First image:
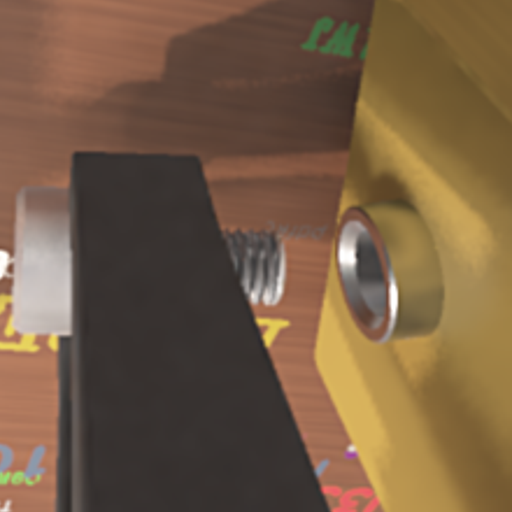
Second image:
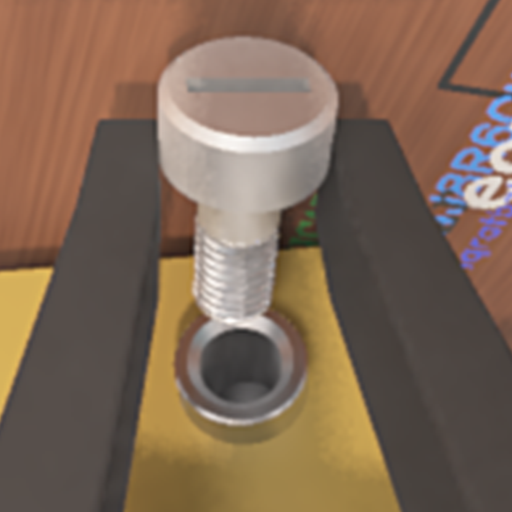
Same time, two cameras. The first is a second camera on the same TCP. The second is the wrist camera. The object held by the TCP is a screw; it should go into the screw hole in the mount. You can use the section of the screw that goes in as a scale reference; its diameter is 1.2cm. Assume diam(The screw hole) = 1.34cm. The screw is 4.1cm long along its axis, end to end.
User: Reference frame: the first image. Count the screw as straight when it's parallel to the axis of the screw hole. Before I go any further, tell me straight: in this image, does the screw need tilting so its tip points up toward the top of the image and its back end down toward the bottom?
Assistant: Yes

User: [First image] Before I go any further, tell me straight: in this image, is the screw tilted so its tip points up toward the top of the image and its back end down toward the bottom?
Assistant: No

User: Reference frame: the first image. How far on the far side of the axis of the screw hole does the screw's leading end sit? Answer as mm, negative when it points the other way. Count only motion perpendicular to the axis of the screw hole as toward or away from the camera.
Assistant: 3.0

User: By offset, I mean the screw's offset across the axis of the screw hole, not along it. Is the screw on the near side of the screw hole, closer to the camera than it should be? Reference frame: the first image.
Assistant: No
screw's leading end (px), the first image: (275, 267)
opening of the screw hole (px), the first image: (361, 274)
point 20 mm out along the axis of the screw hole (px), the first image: (234, 294)
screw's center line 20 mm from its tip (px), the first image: (147, 263)
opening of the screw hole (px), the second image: (240, 359)
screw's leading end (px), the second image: (232, 294)
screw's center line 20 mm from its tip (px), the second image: (239, 200)
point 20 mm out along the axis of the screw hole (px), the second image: (231, 290)
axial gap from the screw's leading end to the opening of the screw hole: 12.2 mm
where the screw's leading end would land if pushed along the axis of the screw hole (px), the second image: (237, 335)
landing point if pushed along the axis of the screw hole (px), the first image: (350, 256)

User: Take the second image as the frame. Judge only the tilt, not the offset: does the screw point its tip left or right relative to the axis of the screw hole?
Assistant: left
